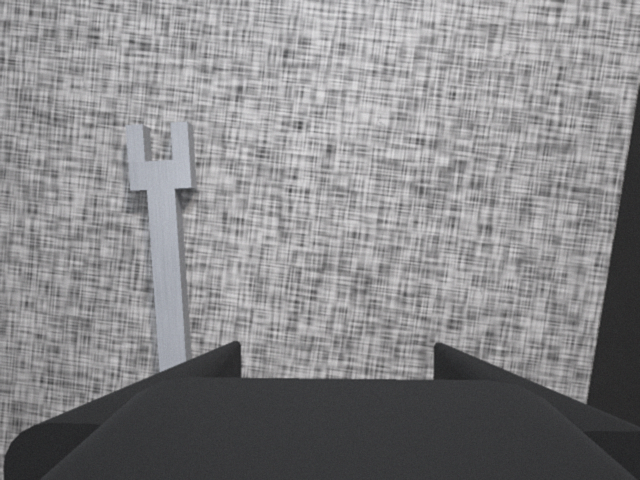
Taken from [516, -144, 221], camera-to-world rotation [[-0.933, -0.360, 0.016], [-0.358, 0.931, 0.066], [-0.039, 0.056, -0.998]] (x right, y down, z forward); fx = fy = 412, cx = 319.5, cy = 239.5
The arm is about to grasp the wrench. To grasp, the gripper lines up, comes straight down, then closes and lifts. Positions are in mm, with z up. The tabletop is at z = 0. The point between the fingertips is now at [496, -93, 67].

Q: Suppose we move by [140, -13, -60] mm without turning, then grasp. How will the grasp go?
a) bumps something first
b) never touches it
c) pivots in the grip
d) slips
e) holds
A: a

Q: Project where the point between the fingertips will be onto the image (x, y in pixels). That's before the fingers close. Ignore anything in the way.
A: [97, 203]
